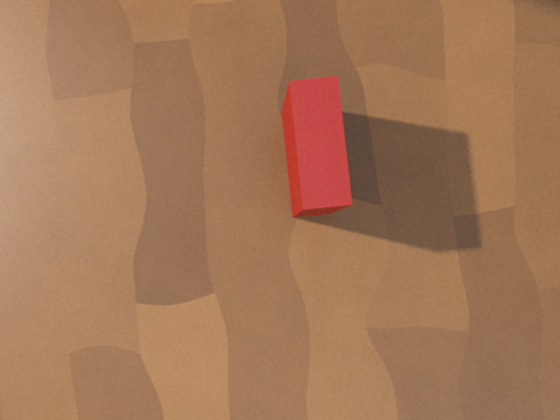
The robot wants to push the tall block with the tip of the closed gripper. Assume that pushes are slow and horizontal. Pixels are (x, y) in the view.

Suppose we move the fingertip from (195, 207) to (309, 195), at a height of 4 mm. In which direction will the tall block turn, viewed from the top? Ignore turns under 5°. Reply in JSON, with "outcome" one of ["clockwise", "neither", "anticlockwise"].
{"outcome": "anticlockwise"}
